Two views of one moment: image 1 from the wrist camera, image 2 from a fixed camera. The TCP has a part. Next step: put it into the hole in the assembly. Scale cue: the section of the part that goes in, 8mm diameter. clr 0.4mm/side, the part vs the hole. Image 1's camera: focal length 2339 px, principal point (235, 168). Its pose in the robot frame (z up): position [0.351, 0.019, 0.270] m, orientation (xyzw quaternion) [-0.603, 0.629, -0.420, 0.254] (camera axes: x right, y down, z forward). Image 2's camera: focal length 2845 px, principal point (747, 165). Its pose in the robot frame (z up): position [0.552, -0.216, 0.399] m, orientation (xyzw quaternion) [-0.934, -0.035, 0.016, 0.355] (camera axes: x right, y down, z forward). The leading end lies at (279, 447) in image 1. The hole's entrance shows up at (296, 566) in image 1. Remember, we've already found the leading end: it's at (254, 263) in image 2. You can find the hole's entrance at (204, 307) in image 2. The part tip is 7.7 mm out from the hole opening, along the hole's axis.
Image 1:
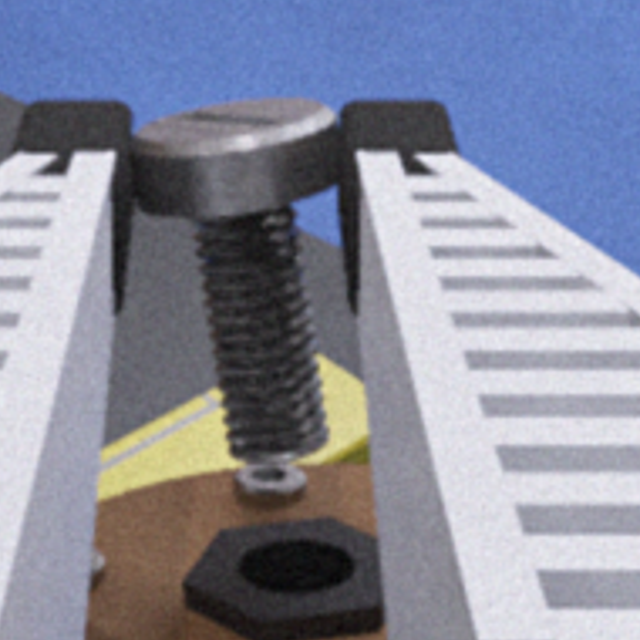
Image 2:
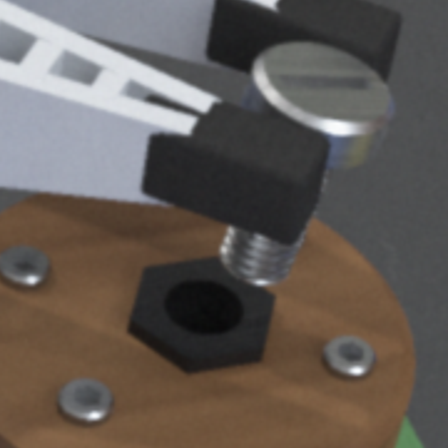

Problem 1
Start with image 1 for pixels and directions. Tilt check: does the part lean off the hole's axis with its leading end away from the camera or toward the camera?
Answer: Toward

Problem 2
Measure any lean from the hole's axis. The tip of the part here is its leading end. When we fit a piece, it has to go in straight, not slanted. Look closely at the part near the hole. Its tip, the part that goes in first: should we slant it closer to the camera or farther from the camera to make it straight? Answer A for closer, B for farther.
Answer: B

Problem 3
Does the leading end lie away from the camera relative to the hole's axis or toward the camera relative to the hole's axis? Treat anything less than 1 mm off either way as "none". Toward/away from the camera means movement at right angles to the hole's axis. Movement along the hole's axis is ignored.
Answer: Away

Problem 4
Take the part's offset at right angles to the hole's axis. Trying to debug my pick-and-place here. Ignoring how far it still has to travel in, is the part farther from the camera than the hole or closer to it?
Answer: Farther

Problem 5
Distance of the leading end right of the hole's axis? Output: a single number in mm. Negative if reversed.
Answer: -1.1

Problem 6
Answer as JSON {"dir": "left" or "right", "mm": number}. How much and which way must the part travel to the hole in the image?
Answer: {"dir": "right", "mm": 1.1}

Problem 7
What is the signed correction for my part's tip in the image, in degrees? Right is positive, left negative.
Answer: -7°

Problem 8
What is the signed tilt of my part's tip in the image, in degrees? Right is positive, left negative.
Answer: 7°
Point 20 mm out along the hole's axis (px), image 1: (291, 311)
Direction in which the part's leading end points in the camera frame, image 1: [0.15, 0.97, 0.21]
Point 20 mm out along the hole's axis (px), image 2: (235, 171)
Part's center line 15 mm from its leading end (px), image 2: (297, 156)
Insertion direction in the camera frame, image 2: [-0.28, 0.74, 0.61]
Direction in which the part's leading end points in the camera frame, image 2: [-0.39, 0.77, 0.51]
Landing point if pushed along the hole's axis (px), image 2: (241, 314)
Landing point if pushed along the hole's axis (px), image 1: (281, 541)
